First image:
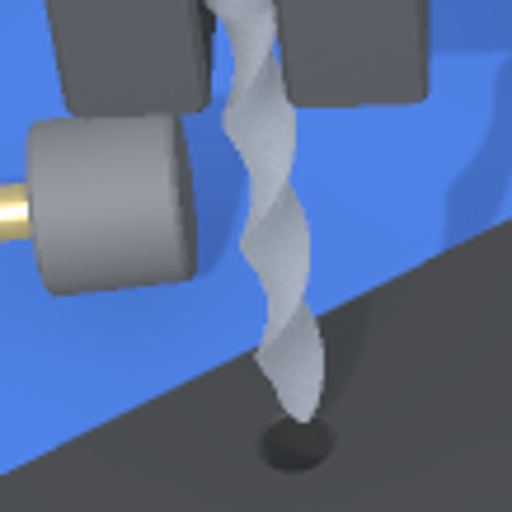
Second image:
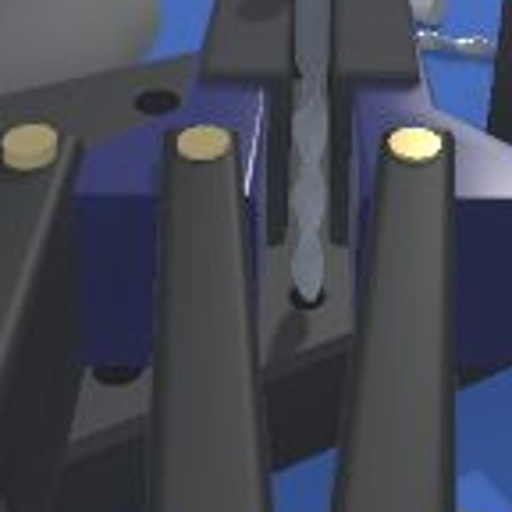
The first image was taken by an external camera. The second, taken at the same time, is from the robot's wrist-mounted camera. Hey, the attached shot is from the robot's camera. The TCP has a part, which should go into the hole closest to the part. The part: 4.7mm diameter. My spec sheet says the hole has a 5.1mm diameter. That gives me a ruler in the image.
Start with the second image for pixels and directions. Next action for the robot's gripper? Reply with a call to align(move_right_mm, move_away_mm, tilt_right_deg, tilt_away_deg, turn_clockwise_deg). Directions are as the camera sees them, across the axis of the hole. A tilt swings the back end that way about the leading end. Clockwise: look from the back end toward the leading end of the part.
align(0.1, 1.8, 2, 0, 0)
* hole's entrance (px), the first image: (296, 440)
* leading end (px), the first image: (295, 398)
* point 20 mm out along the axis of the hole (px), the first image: (260, 254)
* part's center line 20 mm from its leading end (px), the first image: (270, 206)
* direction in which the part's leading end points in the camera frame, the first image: [0.02, 0.72, 0.69]
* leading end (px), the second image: (306, 290)
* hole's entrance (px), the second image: (306, 296)
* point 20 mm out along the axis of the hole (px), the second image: (314, 181)
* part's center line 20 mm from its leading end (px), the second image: (308, 174)
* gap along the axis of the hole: 2.5 mm
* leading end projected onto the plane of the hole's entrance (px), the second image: (305, 304)
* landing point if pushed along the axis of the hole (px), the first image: (299, 420)
